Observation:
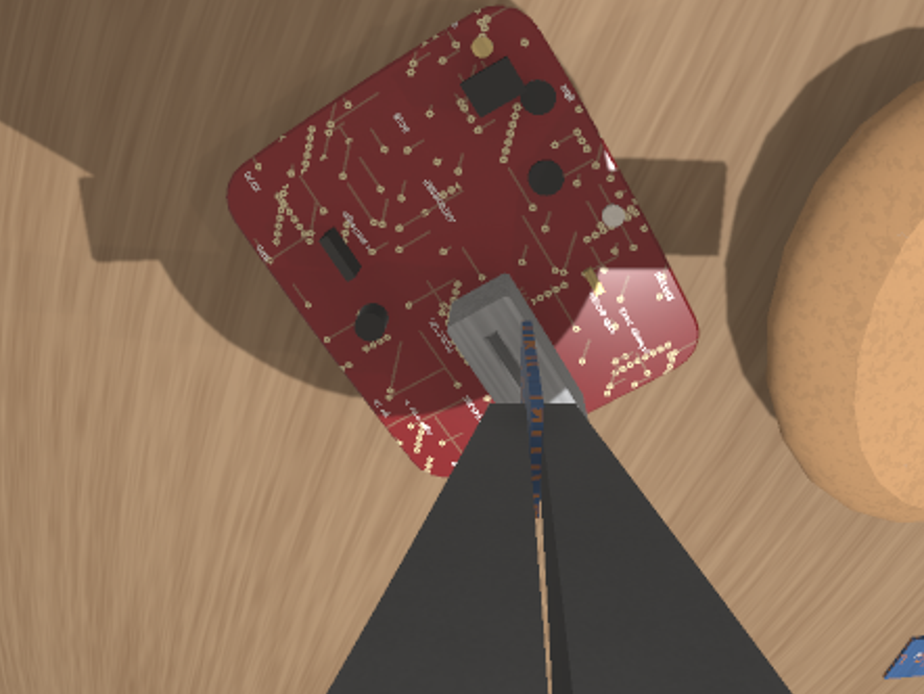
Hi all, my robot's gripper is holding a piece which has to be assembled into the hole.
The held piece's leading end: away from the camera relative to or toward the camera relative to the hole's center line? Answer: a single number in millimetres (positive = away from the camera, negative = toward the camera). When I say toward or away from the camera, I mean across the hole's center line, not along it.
-3.3
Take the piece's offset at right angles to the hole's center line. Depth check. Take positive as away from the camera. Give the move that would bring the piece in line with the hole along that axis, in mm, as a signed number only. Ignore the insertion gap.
+3.3
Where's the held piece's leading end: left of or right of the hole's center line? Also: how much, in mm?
Right, 1.1 mm
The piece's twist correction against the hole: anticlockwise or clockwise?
The twist correction is anticlockwise.
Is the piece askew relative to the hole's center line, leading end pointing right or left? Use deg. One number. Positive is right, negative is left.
-1
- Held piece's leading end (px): x=525, y=372
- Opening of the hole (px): x=520, y=380
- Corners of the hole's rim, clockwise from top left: x=486, y=338, x=496, y=333, x=553, y=419, x=543, y=424
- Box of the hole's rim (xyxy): [486, 333, 553, 424]
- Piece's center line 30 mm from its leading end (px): x=534, y=459
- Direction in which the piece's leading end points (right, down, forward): [0.00, -0.43, 0.90]
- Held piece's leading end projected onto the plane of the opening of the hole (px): x=525, y=366
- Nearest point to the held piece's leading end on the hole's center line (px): x=521, y=386
